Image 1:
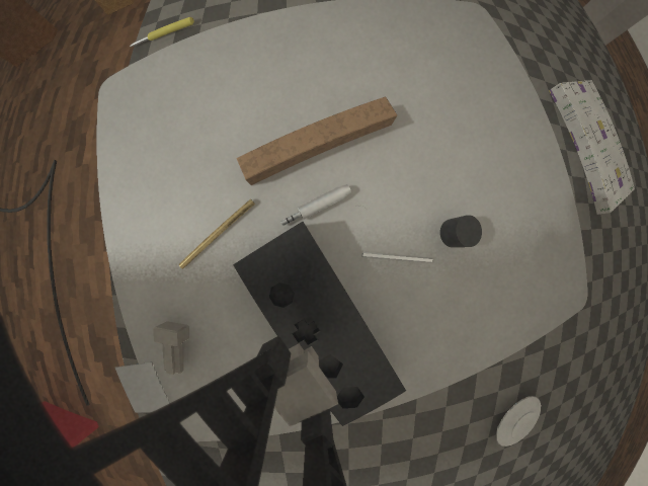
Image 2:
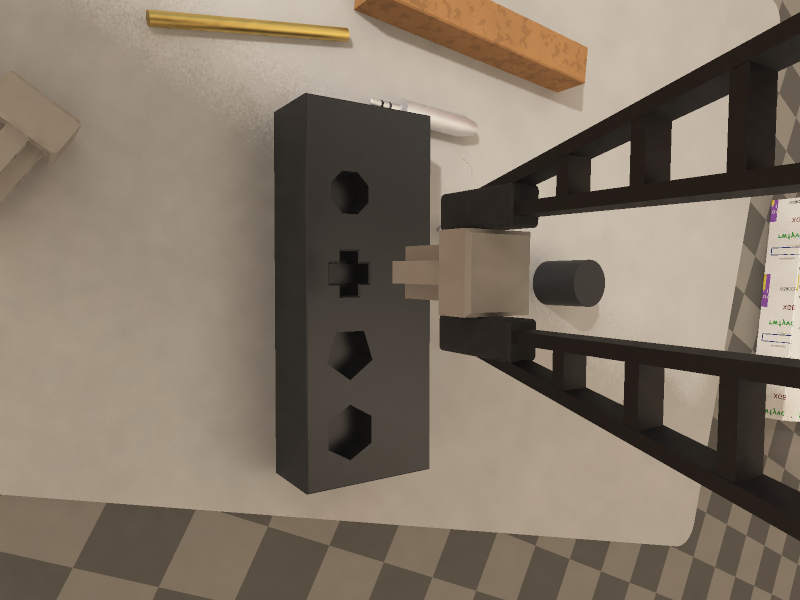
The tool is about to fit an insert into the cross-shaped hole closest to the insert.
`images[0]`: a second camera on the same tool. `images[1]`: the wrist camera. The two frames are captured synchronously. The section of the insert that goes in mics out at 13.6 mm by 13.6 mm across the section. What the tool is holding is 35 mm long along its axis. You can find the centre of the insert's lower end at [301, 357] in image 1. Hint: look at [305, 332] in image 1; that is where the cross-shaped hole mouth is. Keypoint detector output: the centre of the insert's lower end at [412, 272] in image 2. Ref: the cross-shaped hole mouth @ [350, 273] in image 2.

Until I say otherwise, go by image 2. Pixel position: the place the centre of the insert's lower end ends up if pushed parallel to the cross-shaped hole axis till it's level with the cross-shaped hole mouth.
[347, 273]
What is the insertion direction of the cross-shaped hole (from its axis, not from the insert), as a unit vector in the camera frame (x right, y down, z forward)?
[-0.55, -0.03, 0.84]
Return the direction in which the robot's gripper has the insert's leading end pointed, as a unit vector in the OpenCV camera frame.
[-0.55, -0.04, 0.84]
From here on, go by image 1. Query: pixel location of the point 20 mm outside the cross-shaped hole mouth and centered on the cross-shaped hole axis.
[304, 344]
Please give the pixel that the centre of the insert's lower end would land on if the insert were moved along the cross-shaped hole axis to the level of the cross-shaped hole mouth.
[304, 333]
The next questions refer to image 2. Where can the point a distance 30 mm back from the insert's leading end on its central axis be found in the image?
[486, 273]
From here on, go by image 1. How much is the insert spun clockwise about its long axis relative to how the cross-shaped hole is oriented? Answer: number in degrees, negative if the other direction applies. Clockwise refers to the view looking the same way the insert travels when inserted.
0
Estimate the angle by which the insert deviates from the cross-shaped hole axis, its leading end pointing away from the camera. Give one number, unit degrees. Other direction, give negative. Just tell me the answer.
-1
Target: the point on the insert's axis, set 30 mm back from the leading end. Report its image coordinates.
[298, 391]
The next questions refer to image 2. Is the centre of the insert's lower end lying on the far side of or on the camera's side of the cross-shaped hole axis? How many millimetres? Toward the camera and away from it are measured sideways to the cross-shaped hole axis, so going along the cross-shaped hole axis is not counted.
Camera's side, 1 mm
